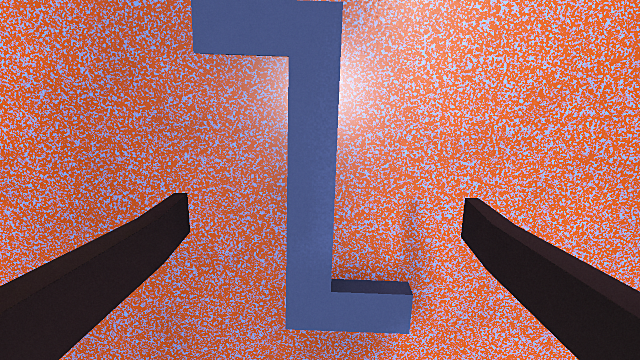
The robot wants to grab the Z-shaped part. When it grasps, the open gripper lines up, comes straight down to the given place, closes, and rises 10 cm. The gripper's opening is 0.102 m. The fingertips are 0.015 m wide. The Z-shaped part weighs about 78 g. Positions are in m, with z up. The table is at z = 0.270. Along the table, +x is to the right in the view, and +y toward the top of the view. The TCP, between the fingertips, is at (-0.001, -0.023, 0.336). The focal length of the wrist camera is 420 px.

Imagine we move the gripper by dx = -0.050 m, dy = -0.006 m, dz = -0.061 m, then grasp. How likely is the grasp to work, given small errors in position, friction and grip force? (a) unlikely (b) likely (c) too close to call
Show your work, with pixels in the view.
Open fingertips: (130, 183) and (327, 186)
Their height above the table: 0.006 m
Way in: a finger hits the Z-shaped part at (327, 176).
Answer: a

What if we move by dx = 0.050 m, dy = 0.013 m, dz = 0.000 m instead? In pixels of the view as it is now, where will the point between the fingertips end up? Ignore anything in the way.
(463, 183)

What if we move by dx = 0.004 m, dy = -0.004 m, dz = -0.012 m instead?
(334, 214)

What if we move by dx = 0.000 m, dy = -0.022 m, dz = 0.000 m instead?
(325, 268)

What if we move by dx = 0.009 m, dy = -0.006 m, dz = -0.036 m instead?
(345, 201)
